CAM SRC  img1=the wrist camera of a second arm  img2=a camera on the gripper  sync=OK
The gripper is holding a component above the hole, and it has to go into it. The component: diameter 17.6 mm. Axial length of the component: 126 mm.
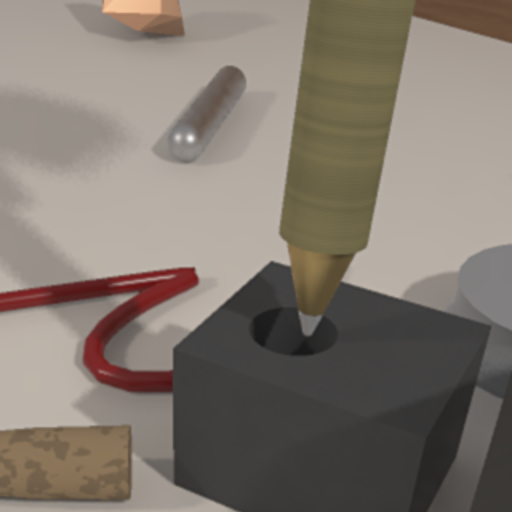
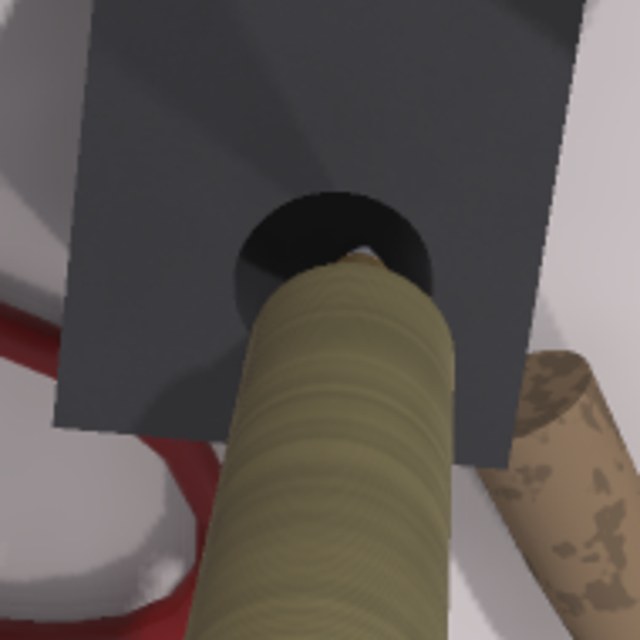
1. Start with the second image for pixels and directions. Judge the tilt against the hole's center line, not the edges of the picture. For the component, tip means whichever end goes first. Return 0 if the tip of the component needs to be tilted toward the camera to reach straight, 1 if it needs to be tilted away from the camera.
0
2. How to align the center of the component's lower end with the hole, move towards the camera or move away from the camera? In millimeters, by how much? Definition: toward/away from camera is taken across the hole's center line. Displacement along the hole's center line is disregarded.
away, 3.5 mm
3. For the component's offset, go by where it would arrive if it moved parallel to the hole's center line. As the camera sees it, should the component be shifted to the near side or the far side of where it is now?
the far side
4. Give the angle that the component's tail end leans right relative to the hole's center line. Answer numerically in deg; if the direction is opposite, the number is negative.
-6.3
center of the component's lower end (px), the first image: x=307, y=333
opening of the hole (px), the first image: x=293, y=330
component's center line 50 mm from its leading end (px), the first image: x=348, y=83
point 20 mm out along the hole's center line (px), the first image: x=301, y=246
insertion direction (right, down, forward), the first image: [-0.04, 0.78, 0.62]
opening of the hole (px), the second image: x=333, y=283
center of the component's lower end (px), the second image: x=363, y=255
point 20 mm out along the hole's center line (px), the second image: x=344, y=384
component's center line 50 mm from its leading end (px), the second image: x=329, y=534
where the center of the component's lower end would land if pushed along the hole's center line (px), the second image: x=362, y=246
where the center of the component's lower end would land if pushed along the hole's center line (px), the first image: x=306, y=341
